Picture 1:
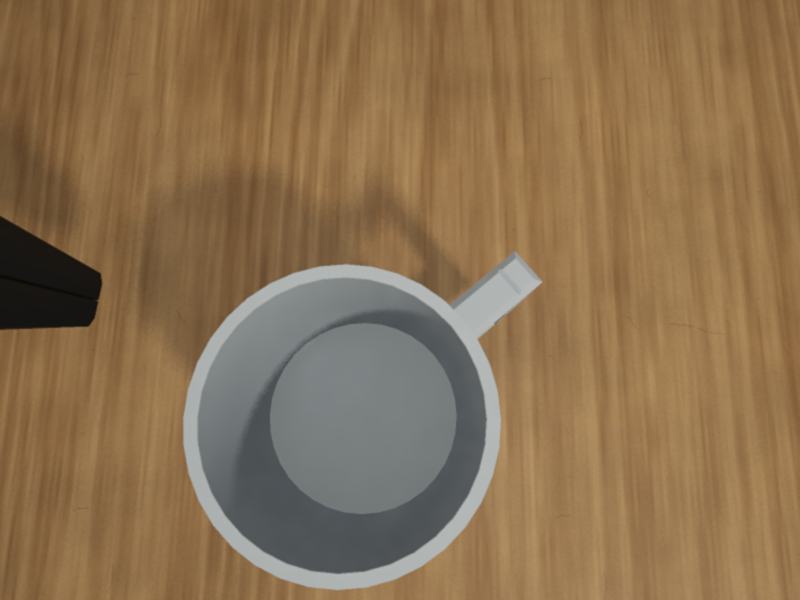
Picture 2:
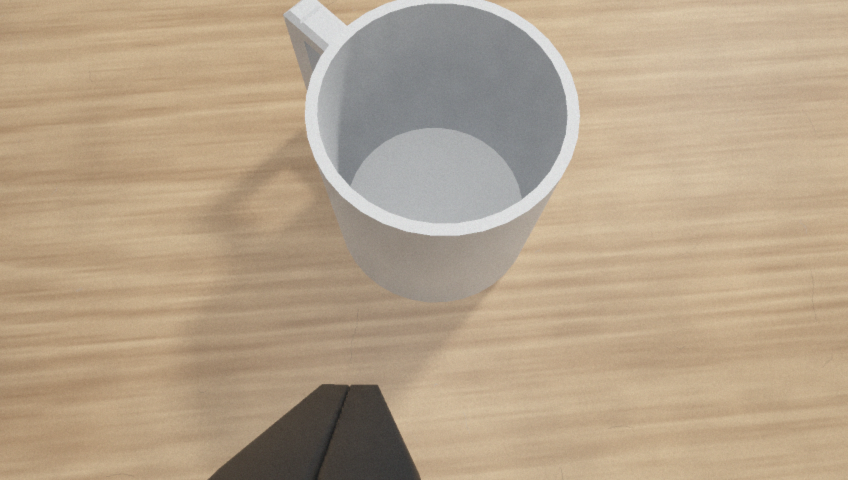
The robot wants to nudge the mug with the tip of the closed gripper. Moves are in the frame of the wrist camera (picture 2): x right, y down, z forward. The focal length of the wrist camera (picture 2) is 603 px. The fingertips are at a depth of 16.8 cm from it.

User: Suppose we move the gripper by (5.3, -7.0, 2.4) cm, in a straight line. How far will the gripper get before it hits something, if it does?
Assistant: About 4.6 cm
